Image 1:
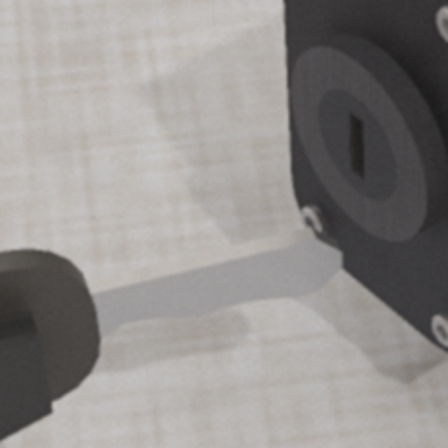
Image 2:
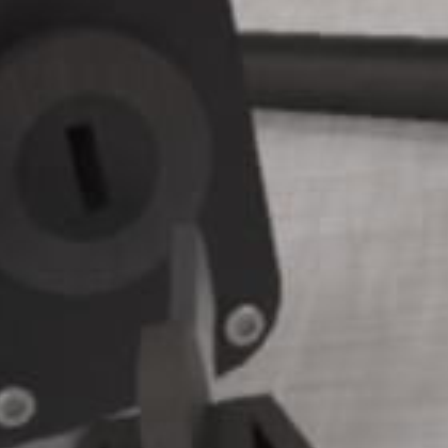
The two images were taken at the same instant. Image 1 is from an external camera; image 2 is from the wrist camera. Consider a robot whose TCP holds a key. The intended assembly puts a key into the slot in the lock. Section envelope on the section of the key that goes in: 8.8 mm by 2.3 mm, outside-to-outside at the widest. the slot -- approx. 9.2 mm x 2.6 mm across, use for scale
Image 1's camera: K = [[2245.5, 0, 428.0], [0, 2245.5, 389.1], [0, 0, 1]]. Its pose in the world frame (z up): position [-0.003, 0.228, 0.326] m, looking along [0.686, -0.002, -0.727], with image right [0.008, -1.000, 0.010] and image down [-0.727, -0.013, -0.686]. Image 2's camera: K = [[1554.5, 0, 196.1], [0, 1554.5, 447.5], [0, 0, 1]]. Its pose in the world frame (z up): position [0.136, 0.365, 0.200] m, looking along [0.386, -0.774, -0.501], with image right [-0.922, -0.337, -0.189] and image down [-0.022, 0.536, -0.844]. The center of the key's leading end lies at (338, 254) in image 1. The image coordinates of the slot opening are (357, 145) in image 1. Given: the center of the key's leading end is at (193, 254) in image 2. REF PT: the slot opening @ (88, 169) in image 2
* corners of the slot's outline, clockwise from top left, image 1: (349, 110), (363, 121), (364, 179), (350, 169)
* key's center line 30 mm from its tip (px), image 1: (95, 313)
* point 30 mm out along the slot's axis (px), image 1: (155, 256)
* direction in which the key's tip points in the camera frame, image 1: [0.94, -0.25, 0.23]
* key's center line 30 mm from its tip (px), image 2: (193, 410)
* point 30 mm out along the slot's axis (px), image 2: (198, 267)
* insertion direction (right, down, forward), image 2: [-0.36, -0.42, 0.84]
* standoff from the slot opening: 8 mm
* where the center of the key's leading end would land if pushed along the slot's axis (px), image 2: (165, 228)
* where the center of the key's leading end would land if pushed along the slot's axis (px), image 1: (390, 224)
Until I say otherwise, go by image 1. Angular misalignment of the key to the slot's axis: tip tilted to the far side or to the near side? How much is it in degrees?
near side, 15°
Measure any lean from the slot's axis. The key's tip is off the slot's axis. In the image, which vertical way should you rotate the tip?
Up
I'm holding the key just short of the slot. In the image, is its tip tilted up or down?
Down
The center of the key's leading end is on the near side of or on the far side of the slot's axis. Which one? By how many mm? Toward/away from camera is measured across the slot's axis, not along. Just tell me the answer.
far side, 2 mm
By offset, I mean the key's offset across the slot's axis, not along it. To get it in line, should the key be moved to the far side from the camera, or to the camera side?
To the camera side, 2 mm.
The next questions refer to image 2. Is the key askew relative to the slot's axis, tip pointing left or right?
right
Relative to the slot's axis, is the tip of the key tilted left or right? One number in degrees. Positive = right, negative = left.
+21
